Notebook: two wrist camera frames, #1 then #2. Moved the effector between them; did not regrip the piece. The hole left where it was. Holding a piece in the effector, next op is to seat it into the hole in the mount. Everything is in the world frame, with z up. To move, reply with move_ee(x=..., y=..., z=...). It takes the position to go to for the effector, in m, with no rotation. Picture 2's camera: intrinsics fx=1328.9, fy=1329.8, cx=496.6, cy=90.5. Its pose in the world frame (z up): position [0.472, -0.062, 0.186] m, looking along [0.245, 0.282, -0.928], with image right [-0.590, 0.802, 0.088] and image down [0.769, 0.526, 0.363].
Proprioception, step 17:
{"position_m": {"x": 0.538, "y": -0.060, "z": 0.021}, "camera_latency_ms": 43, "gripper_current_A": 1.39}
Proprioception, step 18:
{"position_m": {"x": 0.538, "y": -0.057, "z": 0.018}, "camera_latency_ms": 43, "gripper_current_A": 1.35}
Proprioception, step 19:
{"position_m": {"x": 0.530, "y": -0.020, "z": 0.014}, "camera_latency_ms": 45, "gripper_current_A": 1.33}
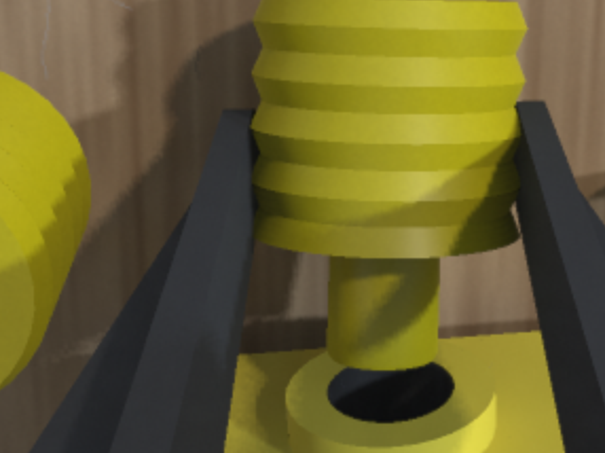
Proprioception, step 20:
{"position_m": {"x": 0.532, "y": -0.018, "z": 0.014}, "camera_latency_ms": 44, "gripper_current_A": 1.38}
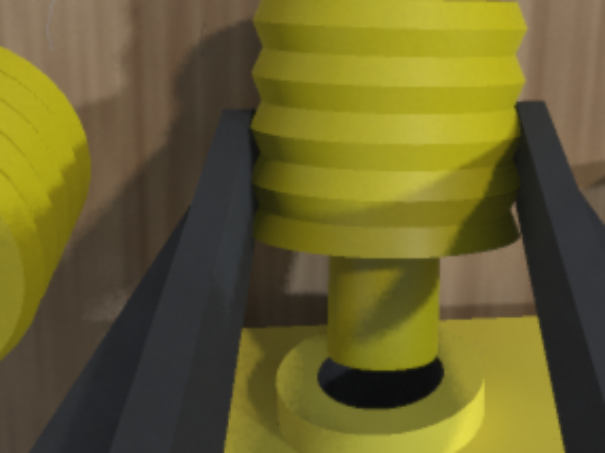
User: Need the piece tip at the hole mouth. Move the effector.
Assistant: move_ee(x=0.534, y=-0.017, z=0.014)
